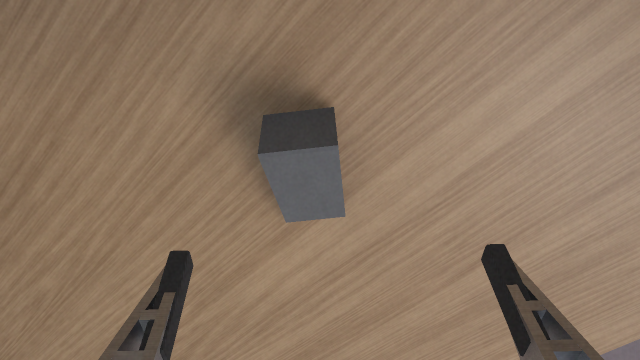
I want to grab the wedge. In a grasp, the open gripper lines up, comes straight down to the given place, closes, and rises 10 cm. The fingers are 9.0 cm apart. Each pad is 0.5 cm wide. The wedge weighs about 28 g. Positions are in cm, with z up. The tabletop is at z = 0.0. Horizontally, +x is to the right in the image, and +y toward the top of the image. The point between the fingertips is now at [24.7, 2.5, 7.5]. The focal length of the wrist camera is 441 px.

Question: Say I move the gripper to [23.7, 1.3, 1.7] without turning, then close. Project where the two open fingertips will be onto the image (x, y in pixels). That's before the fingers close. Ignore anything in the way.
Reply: [199, 173] and [409, 170]

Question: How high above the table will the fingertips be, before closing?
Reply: 1.7 cm

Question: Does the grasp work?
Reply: Yes
